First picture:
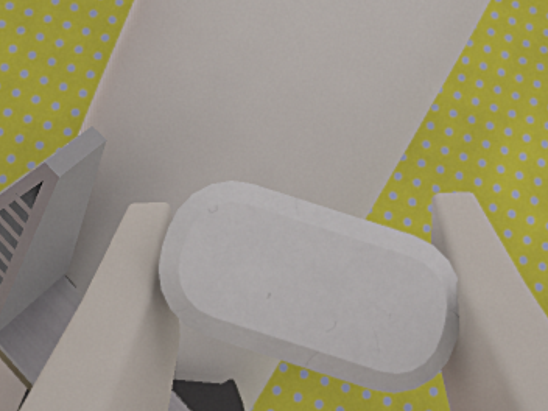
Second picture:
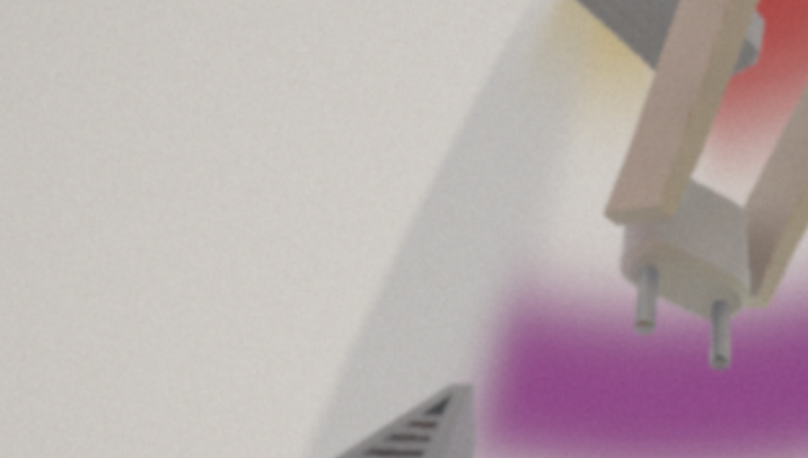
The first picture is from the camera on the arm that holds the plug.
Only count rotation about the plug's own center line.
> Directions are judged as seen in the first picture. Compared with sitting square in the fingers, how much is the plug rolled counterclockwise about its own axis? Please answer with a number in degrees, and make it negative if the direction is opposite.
-19
